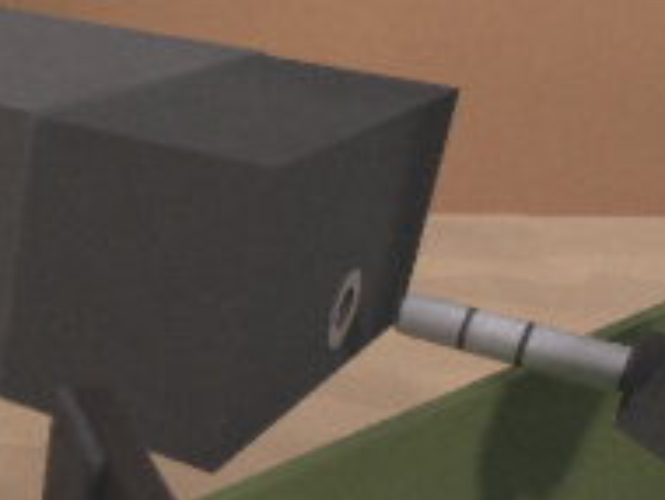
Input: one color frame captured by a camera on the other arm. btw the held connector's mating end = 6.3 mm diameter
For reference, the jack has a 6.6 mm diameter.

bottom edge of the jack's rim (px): (337, 330)
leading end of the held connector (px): (398, 310)
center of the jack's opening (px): (344, 308)
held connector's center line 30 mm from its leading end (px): (632, 373)
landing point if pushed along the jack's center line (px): (350, 298)
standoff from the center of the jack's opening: 6.9 mm
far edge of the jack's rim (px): (349, 310)
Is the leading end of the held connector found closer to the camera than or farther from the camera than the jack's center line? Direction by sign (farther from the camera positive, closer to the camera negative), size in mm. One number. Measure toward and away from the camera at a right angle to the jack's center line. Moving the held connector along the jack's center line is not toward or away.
1.2
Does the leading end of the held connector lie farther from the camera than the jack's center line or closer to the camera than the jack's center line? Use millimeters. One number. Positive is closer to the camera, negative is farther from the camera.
-1.2
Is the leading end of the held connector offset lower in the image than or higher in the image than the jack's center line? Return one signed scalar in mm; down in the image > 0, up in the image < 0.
-1.7
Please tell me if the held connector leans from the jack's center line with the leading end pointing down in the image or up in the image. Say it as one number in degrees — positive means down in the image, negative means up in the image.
0
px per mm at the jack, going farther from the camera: 1.7
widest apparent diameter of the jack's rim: 46 px
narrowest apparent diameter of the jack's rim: 11 px
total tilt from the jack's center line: 0°
